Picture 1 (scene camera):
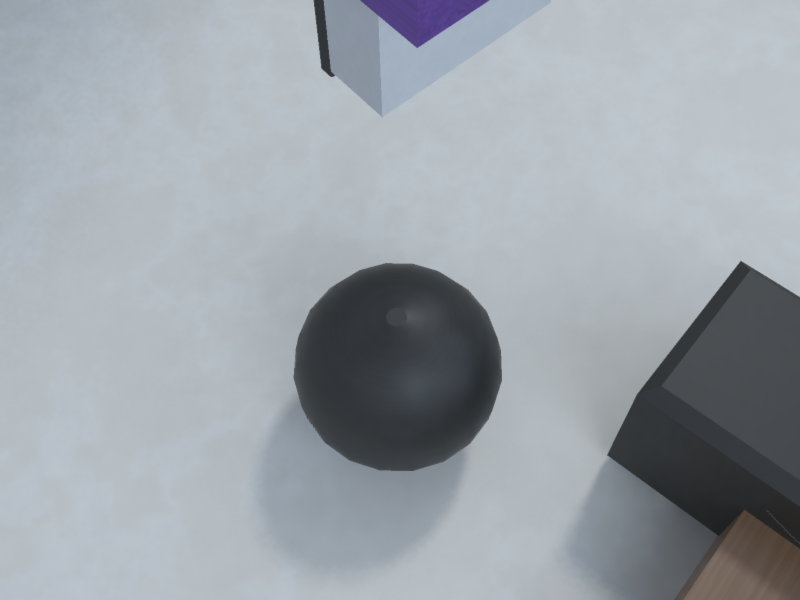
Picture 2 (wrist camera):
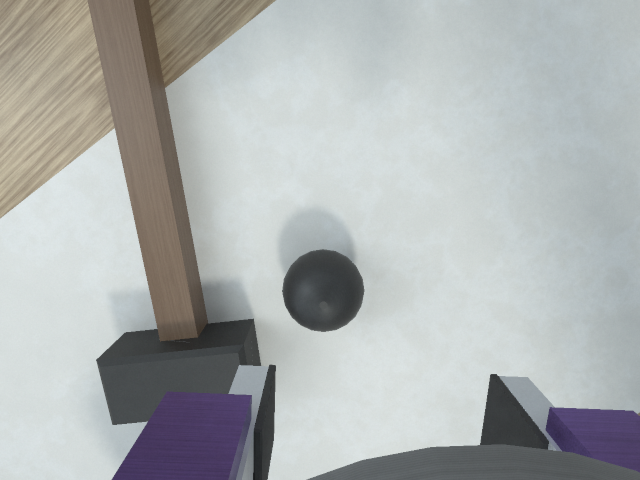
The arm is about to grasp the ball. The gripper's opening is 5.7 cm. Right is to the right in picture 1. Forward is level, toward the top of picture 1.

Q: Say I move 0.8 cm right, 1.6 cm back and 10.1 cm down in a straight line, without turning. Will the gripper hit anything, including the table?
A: No
